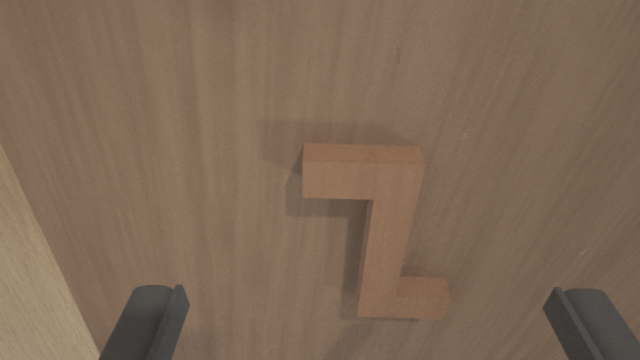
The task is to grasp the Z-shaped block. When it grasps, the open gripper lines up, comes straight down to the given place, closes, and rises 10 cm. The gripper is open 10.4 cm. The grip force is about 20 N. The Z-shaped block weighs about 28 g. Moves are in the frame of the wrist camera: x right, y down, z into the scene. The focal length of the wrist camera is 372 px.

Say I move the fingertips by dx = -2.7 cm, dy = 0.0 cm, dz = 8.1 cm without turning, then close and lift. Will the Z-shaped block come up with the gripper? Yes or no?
No
